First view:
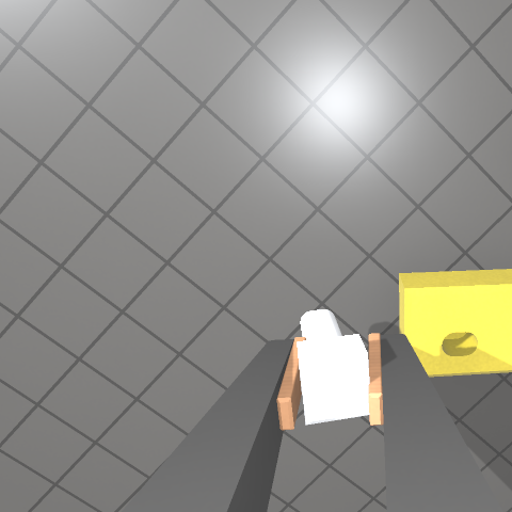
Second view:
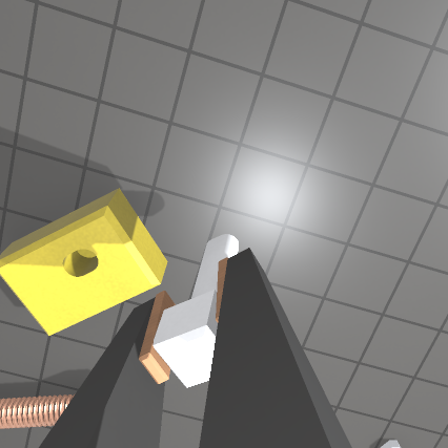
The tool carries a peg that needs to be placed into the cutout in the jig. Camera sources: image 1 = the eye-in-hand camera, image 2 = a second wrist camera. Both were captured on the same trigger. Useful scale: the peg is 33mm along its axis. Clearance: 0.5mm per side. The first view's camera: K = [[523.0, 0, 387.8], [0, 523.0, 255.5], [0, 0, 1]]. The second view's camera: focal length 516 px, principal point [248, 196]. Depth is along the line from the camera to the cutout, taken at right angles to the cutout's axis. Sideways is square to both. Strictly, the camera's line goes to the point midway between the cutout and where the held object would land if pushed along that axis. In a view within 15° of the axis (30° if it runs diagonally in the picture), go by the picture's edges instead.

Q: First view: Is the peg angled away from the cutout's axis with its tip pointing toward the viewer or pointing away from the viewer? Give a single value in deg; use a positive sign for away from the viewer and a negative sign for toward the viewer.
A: 2
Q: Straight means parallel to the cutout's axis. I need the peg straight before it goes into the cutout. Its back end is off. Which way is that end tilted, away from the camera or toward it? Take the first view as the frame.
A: Toward the camera.
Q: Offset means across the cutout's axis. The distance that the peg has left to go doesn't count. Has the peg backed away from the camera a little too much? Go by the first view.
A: No
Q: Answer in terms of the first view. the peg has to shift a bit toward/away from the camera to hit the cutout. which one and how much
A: away, 15.5 mm
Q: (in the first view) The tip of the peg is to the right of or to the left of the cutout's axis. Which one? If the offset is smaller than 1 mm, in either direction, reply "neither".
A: Left
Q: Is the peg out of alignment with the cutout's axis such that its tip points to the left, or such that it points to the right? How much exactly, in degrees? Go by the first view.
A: Left, 8°
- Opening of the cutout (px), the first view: [459, 344]
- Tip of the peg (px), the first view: [318, 321]
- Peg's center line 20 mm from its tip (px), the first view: [328, 358]
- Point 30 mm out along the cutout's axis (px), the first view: [498, 420]
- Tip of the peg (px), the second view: [222, 246]
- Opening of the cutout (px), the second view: [80, 263]
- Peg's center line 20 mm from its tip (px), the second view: [207, 308]
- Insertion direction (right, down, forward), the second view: [0.01, -0.37, 0.93]
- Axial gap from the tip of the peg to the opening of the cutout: 4.3 mm
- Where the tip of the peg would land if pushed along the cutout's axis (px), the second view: [223, 237]
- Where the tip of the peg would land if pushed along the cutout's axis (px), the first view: [318, 313]
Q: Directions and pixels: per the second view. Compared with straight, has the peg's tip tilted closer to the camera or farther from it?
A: Closer to the camera.
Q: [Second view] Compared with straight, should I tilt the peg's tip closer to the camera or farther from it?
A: Farther from the camera.
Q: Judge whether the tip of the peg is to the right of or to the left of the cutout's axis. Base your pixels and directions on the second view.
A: Right
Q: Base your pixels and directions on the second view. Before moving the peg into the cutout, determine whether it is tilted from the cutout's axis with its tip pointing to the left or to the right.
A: Right
